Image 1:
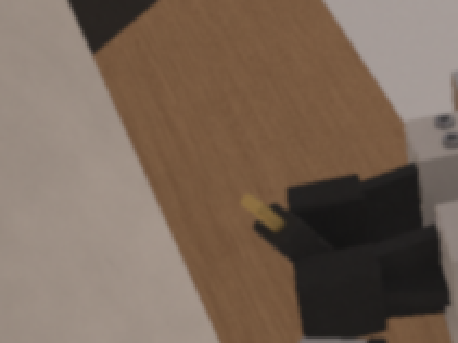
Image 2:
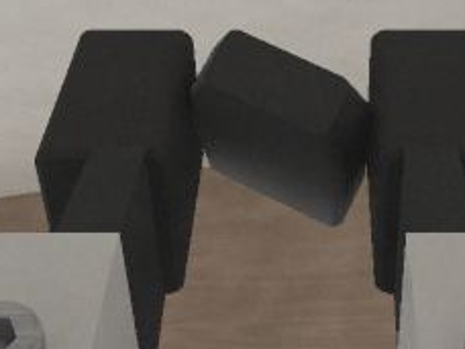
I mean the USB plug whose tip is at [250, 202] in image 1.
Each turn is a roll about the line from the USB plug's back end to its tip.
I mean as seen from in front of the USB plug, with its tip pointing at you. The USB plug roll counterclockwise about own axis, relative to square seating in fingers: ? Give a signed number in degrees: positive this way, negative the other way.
+25.9

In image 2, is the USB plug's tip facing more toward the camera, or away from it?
away

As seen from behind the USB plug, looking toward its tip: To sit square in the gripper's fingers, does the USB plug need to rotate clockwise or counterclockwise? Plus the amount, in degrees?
counterclockwise, 25.9°

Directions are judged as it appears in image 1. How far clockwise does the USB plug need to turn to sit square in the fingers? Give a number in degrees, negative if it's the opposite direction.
+25.9

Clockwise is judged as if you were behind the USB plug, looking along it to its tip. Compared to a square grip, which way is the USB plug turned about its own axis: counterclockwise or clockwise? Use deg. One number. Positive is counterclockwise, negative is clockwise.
-25.9
